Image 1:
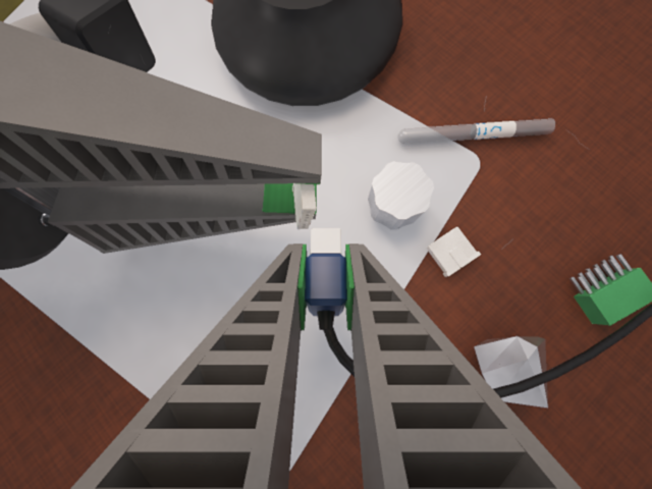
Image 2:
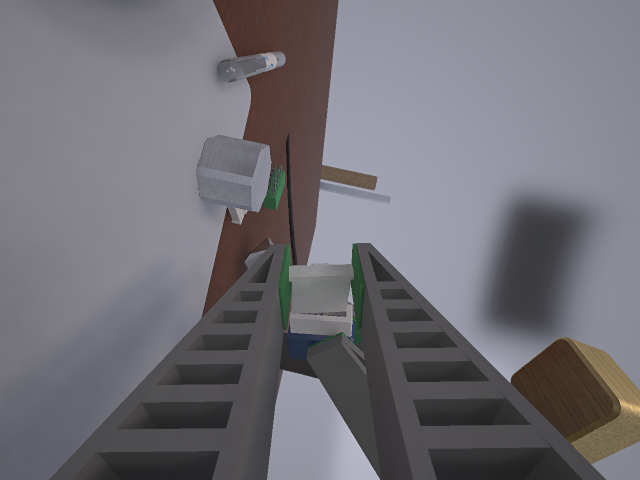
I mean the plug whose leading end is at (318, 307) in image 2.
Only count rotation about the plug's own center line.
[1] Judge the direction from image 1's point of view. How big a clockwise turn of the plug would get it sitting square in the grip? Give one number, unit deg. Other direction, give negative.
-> -5

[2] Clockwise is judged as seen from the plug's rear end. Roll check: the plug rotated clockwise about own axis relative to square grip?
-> no

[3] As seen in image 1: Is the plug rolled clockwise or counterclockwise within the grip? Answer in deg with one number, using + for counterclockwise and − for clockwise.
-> -5

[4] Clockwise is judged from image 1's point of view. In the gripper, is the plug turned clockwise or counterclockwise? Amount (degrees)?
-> clockwise, 5°

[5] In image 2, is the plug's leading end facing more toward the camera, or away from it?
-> away
